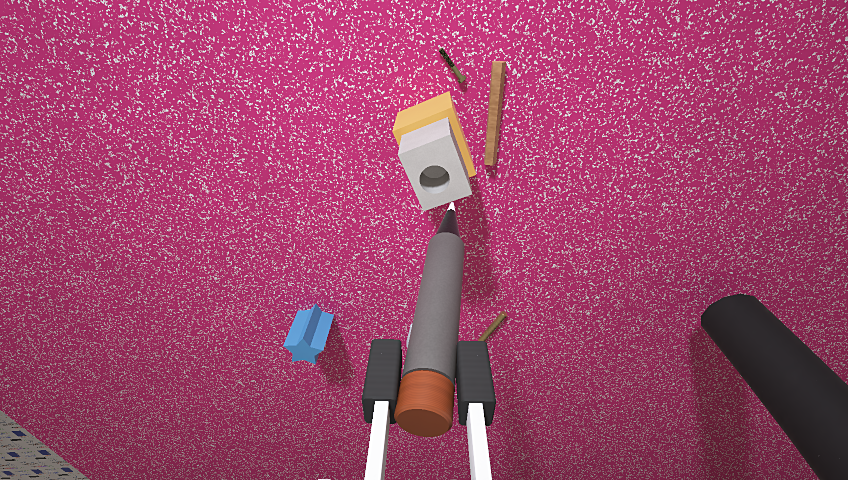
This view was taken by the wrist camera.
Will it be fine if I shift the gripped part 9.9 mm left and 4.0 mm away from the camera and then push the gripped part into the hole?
No. Tilt the gripped part's tail end 7° right and 2° towards the camera, pivoting on its leading end. Then make that move, and slide it straight in.
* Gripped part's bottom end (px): x=452, y=203
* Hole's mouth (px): x=434, y=179
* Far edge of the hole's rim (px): x=435, y=193
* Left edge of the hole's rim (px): x=419, y=180
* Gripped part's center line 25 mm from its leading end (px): x=448, y=228
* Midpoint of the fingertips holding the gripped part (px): x=428, y=352
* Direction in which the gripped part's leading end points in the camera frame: [0.13, -0.58, 0.80]
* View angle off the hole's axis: 24°
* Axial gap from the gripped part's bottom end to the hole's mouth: 43.3 mm
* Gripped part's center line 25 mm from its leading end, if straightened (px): x=454, y=226
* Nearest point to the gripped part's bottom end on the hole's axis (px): x=435, y=211
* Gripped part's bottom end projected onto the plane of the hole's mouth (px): x=449, y=173
